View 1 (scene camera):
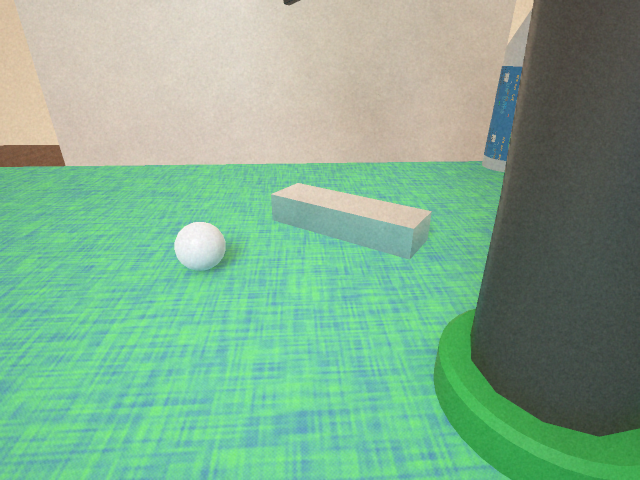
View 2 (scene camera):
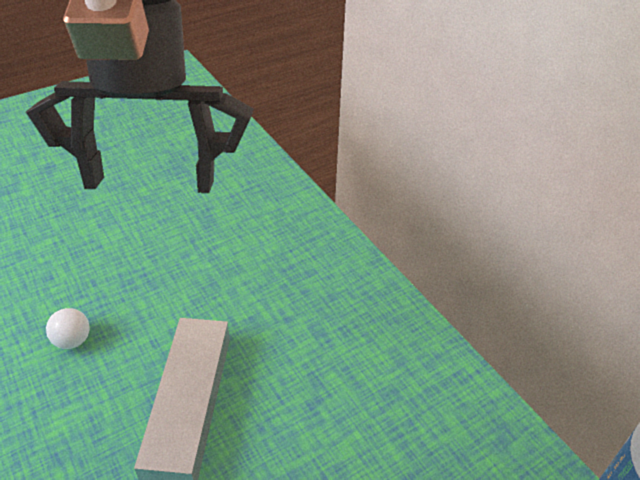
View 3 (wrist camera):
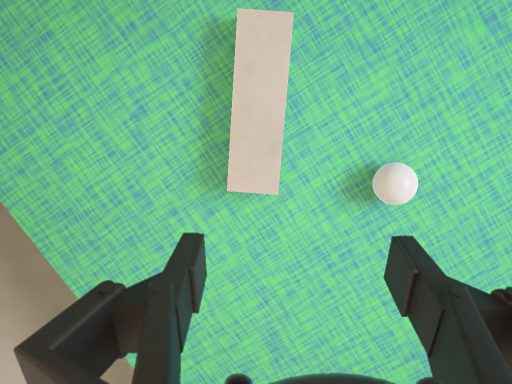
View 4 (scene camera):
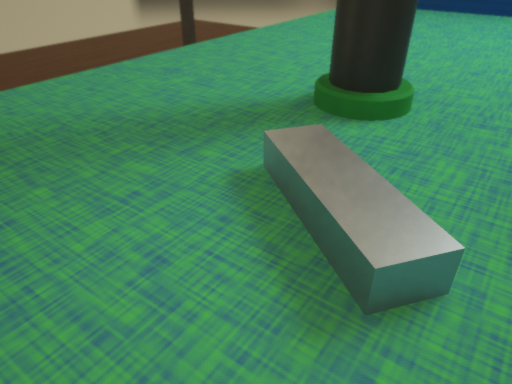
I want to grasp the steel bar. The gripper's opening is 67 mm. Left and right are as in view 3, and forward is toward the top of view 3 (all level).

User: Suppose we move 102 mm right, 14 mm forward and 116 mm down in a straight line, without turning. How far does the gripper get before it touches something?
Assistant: All the way
